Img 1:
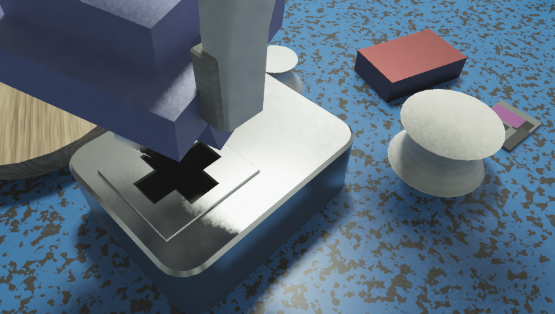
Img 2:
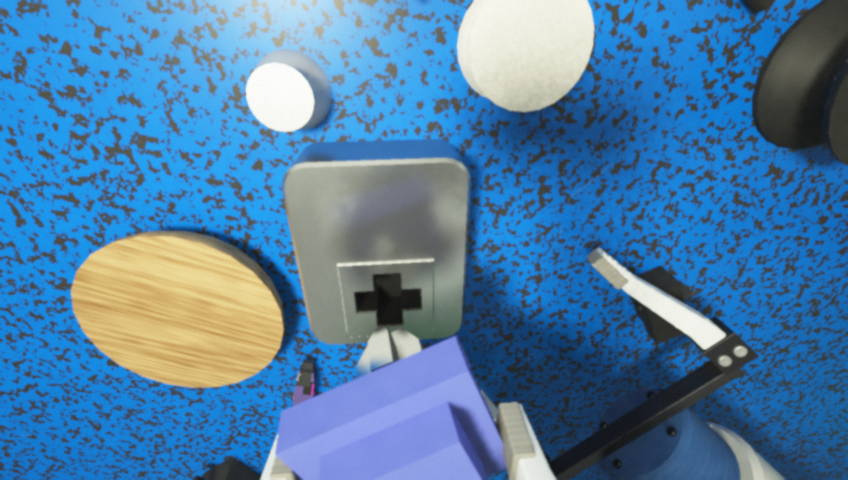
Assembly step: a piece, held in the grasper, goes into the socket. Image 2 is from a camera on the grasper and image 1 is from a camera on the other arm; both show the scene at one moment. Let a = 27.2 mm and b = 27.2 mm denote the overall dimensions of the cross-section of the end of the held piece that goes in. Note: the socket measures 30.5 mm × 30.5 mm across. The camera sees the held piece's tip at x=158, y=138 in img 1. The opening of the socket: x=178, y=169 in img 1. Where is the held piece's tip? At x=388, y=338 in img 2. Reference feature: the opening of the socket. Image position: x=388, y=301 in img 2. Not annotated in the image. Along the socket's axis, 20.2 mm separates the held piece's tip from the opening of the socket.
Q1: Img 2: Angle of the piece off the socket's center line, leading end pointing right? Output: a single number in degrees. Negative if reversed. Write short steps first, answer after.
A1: Leading end at x=388, y=338
50 mm back along its center line: x=406, y=449
If it were straight, that would be at x=386, y=451
The difference has a component of 19.7 px right
At about 3.14 px/mm, that's 19.7 / 3.14 = 6.3 mm
Its tail end leans asin(6.3 / 50) = 7° that way, so its leading end points left
Answer: -7
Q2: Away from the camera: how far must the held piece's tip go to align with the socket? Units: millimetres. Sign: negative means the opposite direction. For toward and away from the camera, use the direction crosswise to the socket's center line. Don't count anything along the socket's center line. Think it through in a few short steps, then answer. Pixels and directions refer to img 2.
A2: Img 2: leading end at x=388, y=338, socket at x=388, y=301
Img 1: leading end at x=158, y=138, socket at x=178, y=169
Let g be the gap along the axis, d the offset away from img 2's camera, and s the offset to the right in img 2
s ≈ 0.0 mm
In img 2 it looks 16.1 mm out along the axis: 0.62 g + 0.78 d = 16.1
In img 1 it looks 11.9 mm out along the axis: 0.66 g - 0.3 d - 0.69 s = 11.9
Solving: g = 20.1 mm, d = 4.6 mm
Answer: -4.6
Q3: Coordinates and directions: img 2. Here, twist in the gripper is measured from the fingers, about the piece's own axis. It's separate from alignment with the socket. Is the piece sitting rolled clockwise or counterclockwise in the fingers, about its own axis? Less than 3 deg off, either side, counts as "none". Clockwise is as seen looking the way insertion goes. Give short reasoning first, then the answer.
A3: Across its leading end, its midline runs from x=371, y=345 to x=404, y=331
Square in the fingers, that would run from x=370, y=341 to x=405, y=335
So it's rolled about 20° counterclockwise
Answer: Counterclockwise
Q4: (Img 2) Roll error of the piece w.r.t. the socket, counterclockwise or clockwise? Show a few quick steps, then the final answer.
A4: Across its leading end, its midline runs from x=371, y=345 to x=404, y=331
Matched to the socket, that would run from x=370, y=341 to x=405, y=335
So it's rolled about 20° counterclockwise
Answer: Counterclockwise
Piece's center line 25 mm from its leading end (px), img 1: x=148, y=85
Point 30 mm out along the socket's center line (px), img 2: x=388, y=347
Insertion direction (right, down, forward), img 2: [-0.07, -0.48, 0.88]
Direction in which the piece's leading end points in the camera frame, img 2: [-0.20, -0.47, 0.86]
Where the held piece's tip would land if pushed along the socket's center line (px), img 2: x=388, y=308
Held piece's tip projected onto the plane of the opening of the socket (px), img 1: x=168, y=175
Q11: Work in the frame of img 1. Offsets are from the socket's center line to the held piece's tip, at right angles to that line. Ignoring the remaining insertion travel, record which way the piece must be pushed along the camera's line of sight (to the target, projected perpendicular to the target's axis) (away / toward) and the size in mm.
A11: Away, 1.7 mm
